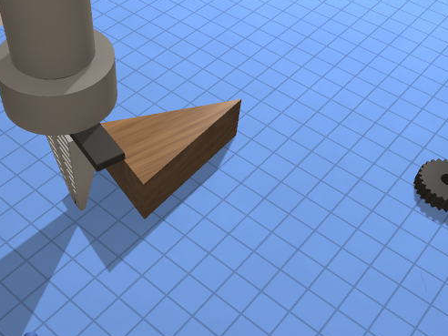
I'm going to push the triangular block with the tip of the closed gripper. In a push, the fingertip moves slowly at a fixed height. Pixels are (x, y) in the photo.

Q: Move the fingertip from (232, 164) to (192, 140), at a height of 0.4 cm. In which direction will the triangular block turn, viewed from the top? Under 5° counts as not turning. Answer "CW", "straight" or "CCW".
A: CCW
